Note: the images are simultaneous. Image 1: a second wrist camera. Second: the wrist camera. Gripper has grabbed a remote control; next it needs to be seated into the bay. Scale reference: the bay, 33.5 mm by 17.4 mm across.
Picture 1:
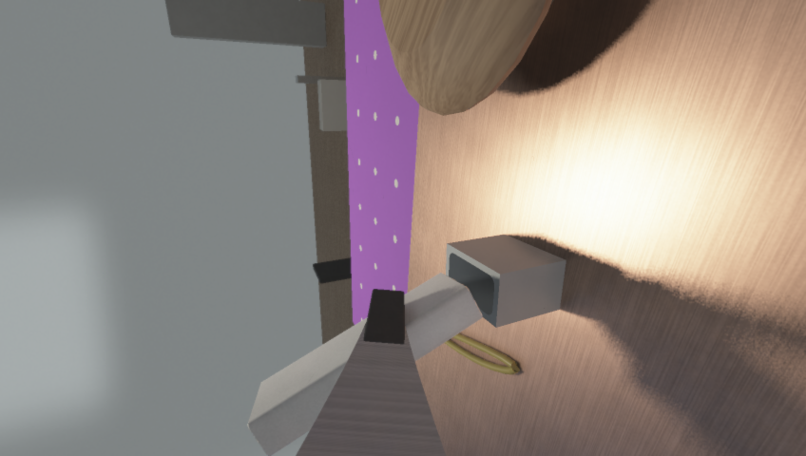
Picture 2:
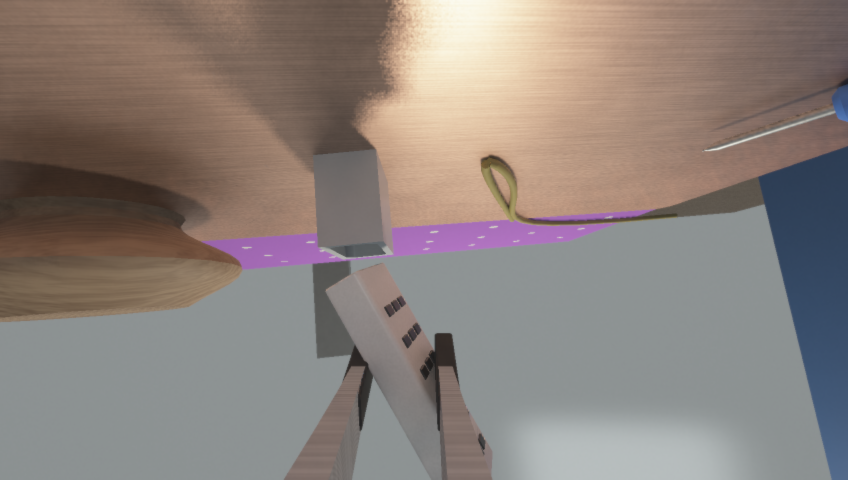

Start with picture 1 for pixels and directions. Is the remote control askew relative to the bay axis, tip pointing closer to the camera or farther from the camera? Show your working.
If it were straight, the remote control would be seen about 60° from end-on
It's seen about 78° from end-on
Its tail end leans 78 - 60 = 18° farther from the camera, so its tip points closer to the camera
Answer: Closer
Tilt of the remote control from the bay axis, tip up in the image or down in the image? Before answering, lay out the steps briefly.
Tip at (460, 292)
50 mm back along its center line: (350, 362)
If it were straight, that would be at (337, 320)
The difference has a component of 46.3 px down in the image
At about 2.86 px/mm, that's 46.3 / 2.86 = 16.2 mm
Its tail end leans asin(16.2 / 50) = 19° that way, so its tip points up in the image
Answer: Up
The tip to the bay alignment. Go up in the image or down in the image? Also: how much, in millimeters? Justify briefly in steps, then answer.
Tip at (460, 292), bay at (469, 281)
Gap along the axis ≈ 9.8 mm
Pushed straight in, it lands at (480, 288)
Its miss has a component of 8.7 px down in the image
Scale that way ≈ 2.42 px/mm
Offset = 8.7 / 2.42 = 3.6 mm
Answer: Up, 3.6 mm
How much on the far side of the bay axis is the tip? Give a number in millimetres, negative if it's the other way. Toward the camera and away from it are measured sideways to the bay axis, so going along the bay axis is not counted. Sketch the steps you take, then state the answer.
Picture 1: tip at (460, 292), bay at (469, 281)
Picture 2: tip at (356, 274), bay at (360, 251)
Let g be the gap along the axis, d the offset away from picture 1's camera, and s the offset downward in picture 1
s ≈ 3.6 mm
In picture 1 it looks 4.3 mm out along the axis: 0.85 g + 0.52 d - 0.01 s = 4.3
In picture 2 it looks -2.1 mm across the axis (right is positive): 0.64 d + 0.77 s = -2.1
Solving: g = 9.8 mm, d = -7.6 mm
Answer: -7.6
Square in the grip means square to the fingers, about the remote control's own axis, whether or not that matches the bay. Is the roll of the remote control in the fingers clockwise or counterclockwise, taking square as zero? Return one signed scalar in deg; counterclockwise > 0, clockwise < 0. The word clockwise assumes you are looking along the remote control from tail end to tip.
14
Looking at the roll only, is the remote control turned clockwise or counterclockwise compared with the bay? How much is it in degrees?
Counterclockwise, 15 degrees
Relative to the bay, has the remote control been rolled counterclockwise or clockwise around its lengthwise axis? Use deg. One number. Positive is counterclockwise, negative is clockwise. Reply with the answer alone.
15
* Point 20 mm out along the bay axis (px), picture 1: (428, 290)
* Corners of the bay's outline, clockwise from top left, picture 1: (449, 250), (495, 278), (492, 318), (448, 284)
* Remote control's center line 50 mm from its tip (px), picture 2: (424, 394)
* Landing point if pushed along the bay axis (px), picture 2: (354, 248)
